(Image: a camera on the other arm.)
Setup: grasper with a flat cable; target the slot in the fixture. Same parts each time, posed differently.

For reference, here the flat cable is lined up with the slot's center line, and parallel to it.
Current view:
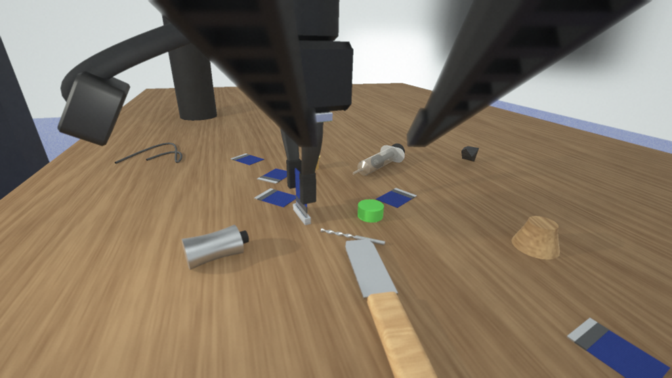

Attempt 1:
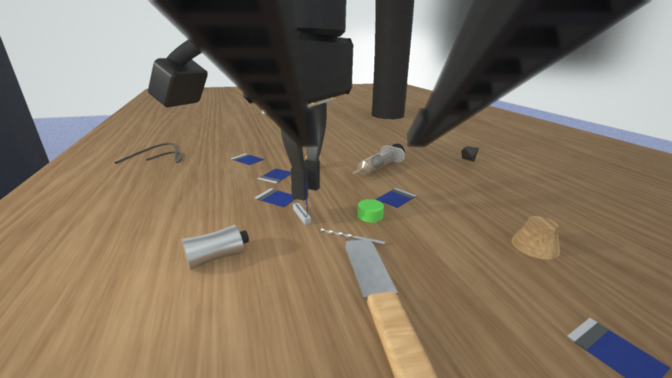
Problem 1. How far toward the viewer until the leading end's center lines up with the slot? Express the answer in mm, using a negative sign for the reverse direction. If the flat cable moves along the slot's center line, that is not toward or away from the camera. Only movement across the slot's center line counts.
-5.6
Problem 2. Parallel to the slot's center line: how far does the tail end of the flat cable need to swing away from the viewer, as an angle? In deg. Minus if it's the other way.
-2
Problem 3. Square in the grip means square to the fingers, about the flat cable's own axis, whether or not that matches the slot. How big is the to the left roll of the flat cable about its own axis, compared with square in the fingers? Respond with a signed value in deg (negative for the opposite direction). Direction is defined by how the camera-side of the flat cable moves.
-30
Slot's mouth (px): x=301, y=210

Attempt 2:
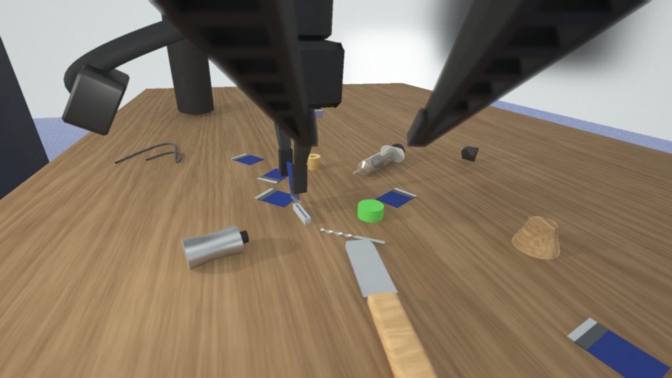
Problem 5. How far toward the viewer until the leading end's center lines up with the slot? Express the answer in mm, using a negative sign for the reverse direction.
13.2
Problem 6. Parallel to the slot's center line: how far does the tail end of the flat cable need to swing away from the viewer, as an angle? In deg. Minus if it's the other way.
-12
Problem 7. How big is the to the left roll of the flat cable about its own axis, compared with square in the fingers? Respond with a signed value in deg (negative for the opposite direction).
2
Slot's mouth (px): x=301, y=210

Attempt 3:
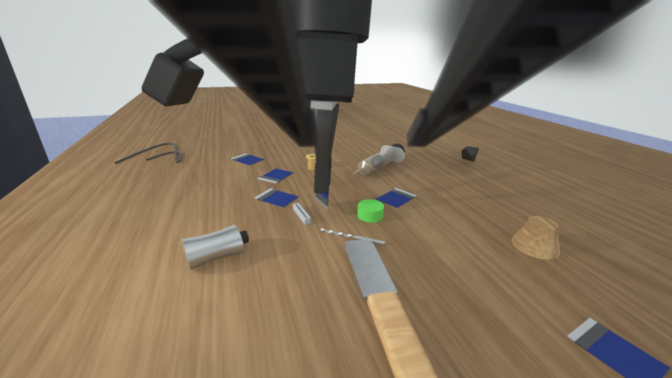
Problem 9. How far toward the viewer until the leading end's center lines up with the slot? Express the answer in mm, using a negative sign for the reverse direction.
7.8
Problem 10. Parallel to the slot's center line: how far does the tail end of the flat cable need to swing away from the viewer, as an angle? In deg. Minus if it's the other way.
-6
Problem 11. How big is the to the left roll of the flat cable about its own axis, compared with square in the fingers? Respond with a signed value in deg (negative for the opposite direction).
-30
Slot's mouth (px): x=301, y=210

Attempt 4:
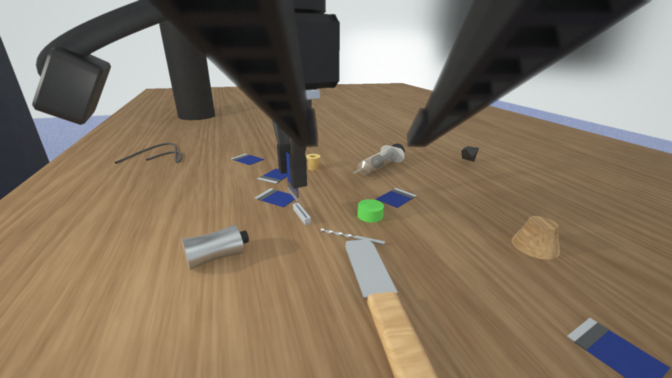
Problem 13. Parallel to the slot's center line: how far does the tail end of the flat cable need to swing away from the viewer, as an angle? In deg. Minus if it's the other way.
0
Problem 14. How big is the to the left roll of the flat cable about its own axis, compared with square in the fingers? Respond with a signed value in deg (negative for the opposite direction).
0
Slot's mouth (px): x=301, y=210

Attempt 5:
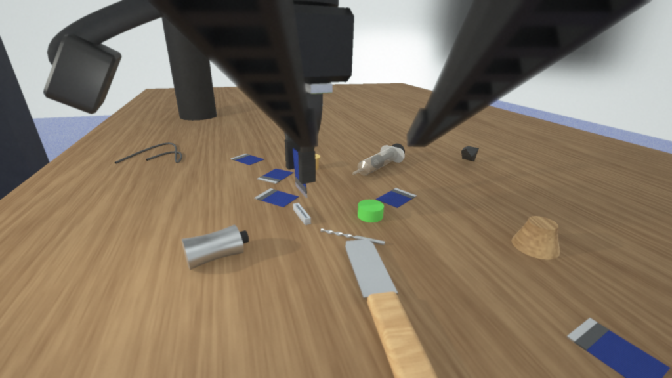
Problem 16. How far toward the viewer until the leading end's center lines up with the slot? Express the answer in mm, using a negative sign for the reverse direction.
0.2
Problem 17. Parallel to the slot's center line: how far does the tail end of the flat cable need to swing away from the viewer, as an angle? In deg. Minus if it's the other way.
1
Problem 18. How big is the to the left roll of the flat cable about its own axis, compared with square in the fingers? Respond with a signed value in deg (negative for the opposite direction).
0
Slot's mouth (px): x=301, y=210

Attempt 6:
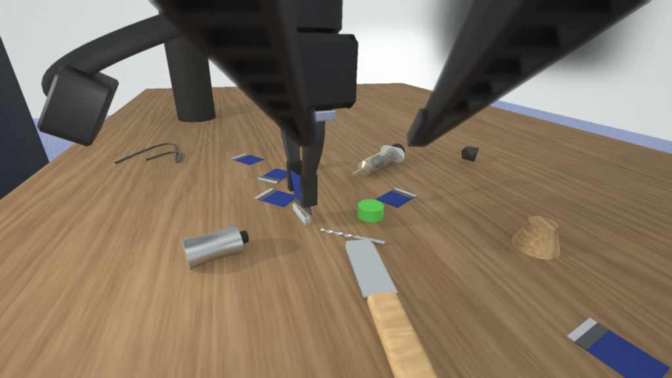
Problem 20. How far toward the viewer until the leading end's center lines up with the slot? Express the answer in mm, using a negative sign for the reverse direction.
-10.9
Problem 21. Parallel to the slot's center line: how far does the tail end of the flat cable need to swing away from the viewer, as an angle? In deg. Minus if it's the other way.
8
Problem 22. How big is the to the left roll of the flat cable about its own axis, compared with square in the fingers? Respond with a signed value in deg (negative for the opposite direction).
-10
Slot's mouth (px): x=301, y=210

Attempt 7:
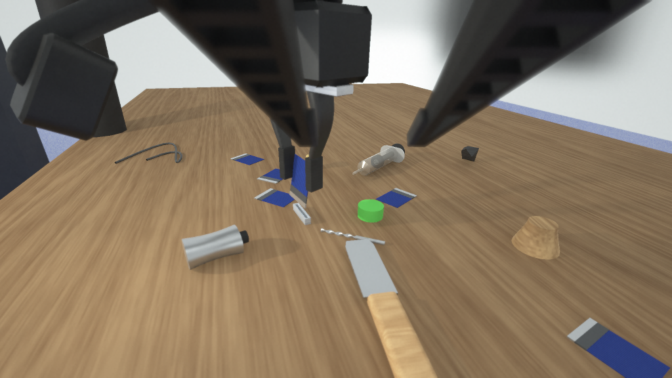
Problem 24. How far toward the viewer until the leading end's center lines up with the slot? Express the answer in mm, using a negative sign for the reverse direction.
-19.0
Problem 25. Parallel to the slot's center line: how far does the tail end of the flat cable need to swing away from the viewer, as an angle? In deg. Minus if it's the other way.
-2
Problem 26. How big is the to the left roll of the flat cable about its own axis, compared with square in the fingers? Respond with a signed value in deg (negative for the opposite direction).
10
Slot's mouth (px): x=301, y=210
